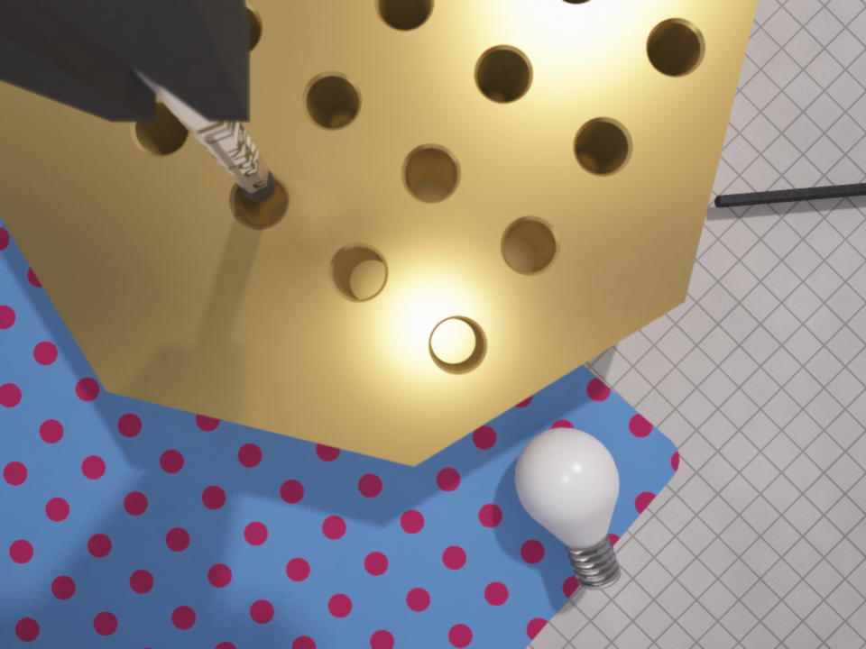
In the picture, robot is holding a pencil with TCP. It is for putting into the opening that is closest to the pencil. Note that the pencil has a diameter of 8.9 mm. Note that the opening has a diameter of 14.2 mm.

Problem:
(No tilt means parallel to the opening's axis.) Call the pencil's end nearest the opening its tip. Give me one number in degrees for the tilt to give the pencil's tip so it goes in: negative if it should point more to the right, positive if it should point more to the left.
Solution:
-8°

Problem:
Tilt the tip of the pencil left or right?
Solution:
Right

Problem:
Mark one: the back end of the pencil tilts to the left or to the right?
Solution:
right

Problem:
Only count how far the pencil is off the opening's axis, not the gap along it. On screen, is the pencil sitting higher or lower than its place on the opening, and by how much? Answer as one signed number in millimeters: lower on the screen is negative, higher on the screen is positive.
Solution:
+4 mm

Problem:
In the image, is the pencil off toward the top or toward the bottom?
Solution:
Top

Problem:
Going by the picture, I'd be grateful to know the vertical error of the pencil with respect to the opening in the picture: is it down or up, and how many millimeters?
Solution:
Up, 4 mm
